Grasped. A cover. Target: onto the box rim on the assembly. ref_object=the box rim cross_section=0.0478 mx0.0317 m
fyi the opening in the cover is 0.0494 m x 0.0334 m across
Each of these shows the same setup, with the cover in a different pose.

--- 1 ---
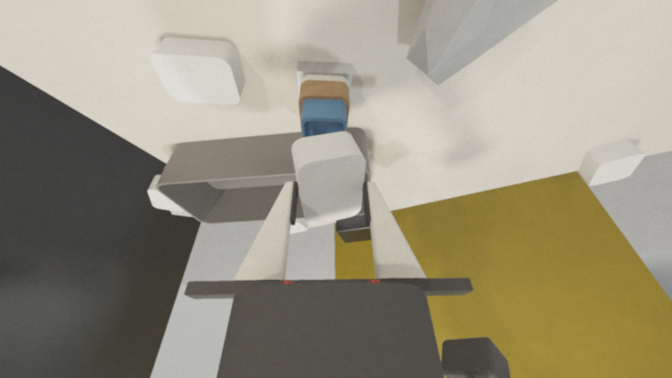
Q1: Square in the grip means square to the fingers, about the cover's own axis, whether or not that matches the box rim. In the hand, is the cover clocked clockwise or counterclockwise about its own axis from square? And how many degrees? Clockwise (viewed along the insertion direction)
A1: counterclockwise, 1 deg
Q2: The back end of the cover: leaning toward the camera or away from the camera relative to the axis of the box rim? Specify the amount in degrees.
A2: toward, 11 deg
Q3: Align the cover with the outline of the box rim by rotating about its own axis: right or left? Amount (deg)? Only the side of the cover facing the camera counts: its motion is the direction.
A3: right, 2 deg
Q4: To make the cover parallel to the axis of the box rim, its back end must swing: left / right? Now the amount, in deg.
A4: left, 14 deg
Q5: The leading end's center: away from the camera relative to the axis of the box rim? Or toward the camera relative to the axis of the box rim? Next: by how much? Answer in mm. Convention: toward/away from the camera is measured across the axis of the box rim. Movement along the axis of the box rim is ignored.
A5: toward, 7.8 mm
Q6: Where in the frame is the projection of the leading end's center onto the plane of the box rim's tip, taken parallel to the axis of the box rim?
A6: (324, 135)
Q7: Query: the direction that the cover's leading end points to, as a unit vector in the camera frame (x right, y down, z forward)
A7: [-0.27, -0.70, 0.67]

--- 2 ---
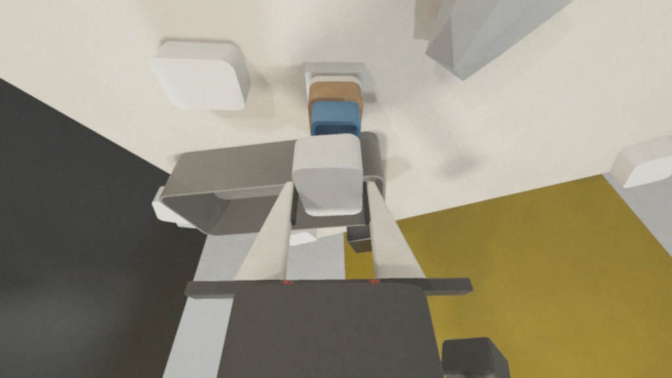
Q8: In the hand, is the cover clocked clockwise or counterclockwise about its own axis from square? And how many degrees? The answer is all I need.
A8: counterclockwise, 6 deg
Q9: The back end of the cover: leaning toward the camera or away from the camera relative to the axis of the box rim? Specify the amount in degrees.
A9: away, 2 deg
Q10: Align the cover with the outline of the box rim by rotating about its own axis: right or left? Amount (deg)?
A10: right, 6 deg
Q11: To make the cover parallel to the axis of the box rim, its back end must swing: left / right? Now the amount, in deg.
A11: 0 deg
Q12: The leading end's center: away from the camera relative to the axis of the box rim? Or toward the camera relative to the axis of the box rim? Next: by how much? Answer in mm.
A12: toward, 1.6 mm
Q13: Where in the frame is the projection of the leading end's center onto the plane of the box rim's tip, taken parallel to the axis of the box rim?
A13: (330, 147)
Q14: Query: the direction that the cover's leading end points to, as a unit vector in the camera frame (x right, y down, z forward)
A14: [-0.01, -0.84, 0.55]

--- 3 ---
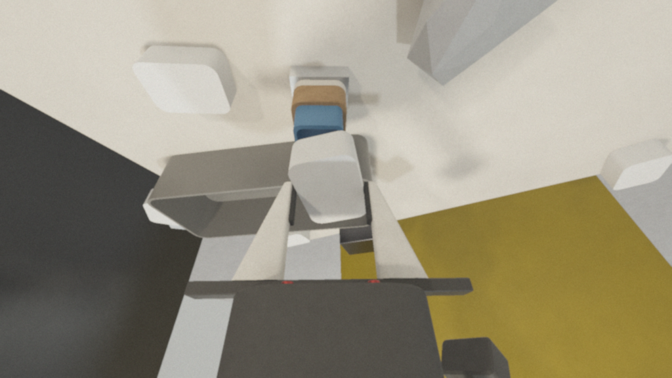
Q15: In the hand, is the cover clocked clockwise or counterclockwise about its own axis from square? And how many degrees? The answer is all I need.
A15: counterclockwise, 14 deg
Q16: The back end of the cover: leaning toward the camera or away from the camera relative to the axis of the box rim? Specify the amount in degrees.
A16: toward, 9 deg
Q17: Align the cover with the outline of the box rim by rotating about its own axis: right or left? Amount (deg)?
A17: right, 14 deg
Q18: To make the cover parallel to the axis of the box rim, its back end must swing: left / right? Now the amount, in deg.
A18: left, 1 deg
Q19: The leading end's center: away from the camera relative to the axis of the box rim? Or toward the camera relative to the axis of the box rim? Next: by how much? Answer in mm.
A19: toward, 0.7 mm
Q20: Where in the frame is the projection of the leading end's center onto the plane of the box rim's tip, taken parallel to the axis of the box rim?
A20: (330, 152)
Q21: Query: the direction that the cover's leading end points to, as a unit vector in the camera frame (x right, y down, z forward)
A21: [-0.03, -0.72, 0.70]

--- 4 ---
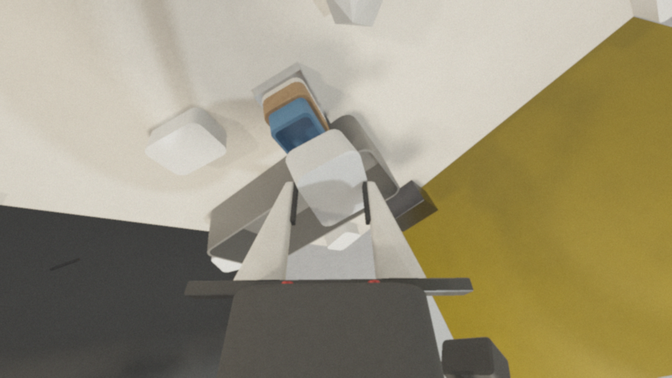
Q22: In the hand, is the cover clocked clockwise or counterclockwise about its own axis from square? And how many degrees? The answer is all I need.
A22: counterclockwise, 18 deg
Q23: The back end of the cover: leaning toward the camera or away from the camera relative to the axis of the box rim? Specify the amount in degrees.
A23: toward, 3 deg
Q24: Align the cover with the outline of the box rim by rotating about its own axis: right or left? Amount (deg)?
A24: left, 8 deg
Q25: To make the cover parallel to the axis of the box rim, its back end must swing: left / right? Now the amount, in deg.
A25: left, 9 deg
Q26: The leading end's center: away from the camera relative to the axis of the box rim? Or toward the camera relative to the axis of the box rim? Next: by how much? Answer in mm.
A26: toward, 2.4 mm
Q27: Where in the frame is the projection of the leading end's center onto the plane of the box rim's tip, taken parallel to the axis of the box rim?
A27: (314, 139)
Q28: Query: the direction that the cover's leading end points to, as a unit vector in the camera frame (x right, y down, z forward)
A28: [-0.40, -0.65, 0.64]

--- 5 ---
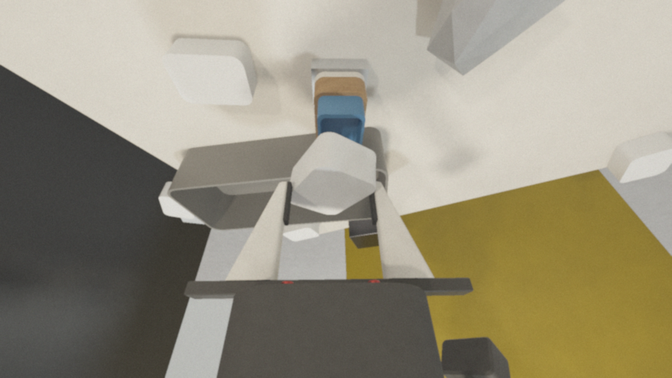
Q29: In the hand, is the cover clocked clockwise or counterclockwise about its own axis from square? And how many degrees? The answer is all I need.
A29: clockwise, 29 deg
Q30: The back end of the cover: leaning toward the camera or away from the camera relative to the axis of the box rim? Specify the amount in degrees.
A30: away, 6 deg
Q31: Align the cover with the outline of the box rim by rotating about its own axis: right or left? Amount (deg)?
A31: left, 29 deg
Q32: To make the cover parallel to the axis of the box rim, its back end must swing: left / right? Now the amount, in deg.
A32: right, 6 deg
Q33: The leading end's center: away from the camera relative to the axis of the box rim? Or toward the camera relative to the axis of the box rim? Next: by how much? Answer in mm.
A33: toward, 4.4 mm
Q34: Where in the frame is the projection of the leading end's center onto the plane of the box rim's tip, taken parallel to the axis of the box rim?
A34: (331, 137)
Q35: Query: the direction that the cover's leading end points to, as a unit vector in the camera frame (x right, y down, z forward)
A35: [0.09, -0.87, 0.48]
